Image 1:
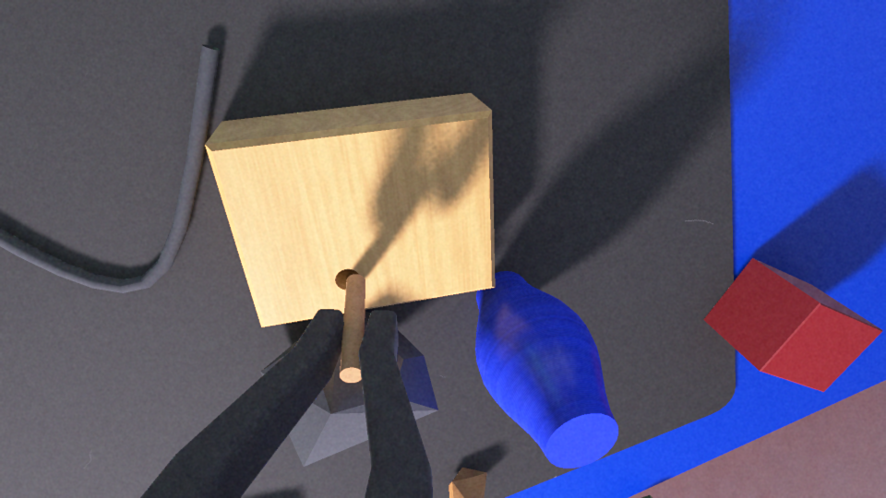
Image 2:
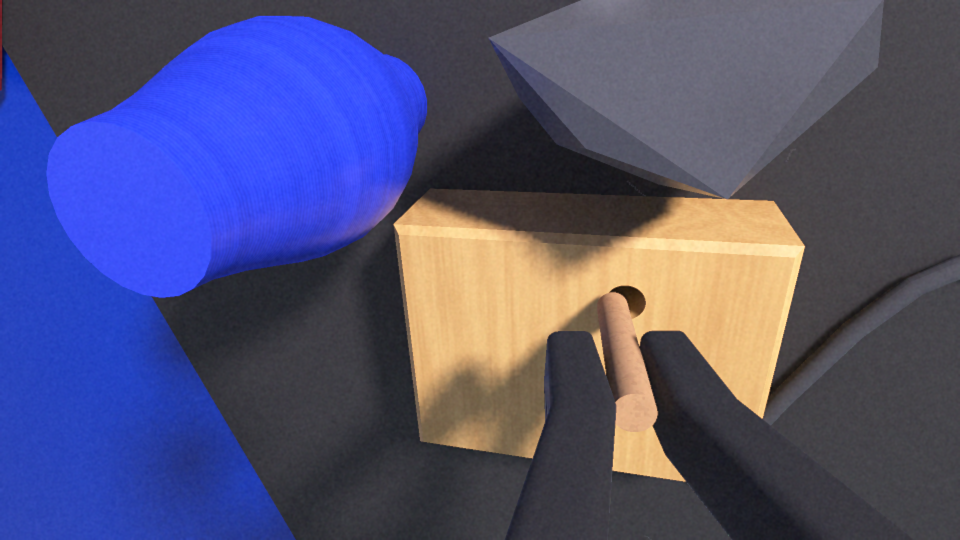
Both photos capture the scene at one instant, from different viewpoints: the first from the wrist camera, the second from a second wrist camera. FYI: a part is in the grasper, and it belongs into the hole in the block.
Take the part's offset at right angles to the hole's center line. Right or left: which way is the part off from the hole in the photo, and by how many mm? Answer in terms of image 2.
Left, 3.0 mm
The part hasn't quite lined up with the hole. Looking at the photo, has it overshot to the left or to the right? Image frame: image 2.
It has overshot to the left.
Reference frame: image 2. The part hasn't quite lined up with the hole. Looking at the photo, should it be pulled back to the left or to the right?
It should be pulled back to the right.
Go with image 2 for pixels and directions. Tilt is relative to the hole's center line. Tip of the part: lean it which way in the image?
Right
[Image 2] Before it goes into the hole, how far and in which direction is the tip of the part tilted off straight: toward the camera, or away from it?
7° away from the camera
